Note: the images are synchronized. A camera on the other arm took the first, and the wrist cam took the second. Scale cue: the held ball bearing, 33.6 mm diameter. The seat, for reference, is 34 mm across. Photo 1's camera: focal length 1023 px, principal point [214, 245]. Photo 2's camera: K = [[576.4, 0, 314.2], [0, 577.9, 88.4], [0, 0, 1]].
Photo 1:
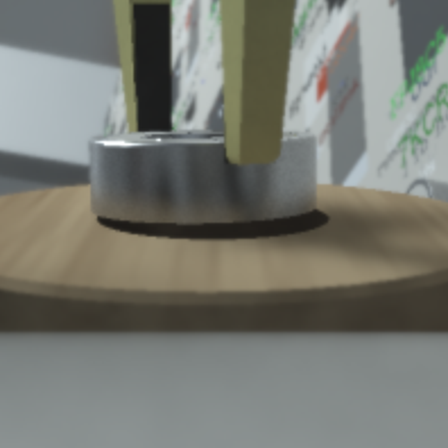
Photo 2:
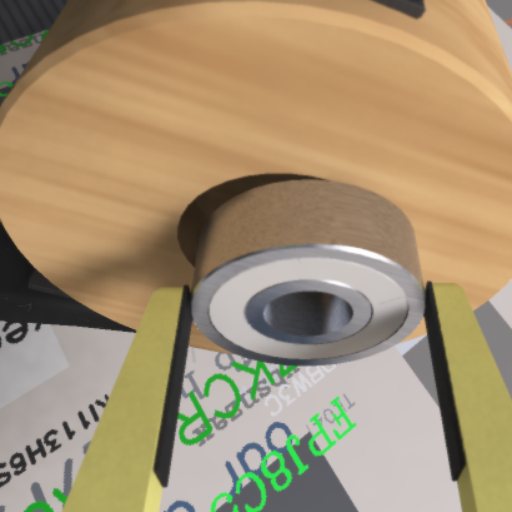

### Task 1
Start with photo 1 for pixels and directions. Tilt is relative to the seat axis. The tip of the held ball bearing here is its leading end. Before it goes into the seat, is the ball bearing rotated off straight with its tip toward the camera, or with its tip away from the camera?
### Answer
It's rotated with its tip toward the camera.

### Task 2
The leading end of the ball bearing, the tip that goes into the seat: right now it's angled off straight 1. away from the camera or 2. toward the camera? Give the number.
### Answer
2

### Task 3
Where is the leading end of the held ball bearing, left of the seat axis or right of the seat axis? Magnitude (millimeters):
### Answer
1.4 mm left

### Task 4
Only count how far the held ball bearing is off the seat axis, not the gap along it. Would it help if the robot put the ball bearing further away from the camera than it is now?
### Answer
No

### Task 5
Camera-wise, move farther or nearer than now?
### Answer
Nearer
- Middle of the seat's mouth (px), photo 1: [213, 216]
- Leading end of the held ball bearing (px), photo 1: [203, 207]
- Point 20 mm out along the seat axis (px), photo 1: [212, 78]
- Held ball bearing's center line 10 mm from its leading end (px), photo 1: [202, 139]
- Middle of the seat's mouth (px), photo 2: [285, 244]
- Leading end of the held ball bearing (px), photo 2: [307, 250]
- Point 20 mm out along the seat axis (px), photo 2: [276, 375]
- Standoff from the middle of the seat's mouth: 0.9 mm
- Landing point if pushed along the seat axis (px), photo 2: [308, 245]
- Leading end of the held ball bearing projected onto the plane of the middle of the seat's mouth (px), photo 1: [203, 212]
